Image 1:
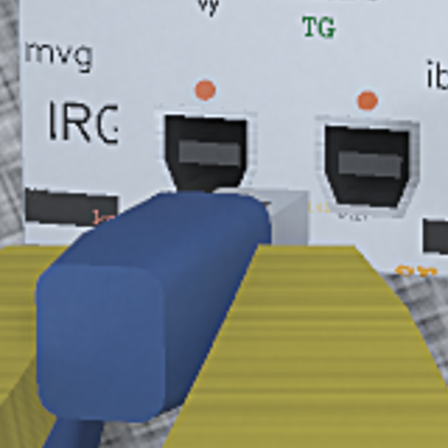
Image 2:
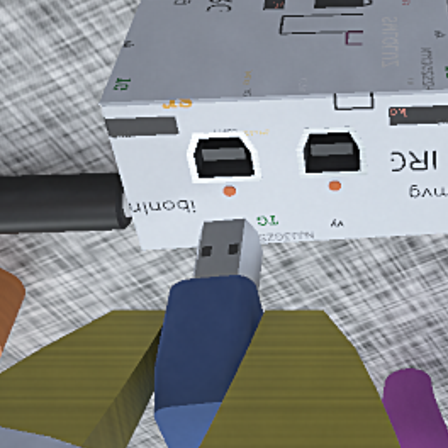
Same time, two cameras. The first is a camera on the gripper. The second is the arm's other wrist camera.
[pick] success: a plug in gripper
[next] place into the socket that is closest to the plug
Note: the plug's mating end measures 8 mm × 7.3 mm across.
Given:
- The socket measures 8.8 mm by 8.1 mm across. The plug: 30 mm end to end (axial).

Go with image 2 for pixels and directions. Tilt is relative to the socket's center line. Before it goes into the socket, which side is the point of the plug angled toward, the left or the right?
It's angled toward the left.

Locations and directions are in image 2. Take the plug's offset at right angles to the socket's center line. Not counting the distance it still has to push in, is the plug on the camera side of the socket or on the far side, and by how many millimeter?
On the camera side, 1 mm.

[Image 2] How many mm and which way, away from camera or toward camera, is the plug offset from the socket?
1 mm toward the camera.

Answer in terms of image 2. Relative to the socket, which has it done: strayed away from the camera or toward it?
toward

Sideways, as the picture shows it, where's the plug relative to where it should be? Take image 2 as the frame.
Too far right

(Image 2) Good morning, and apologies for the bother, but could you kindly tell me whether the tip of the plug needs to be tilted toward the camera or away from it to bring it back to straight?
Away
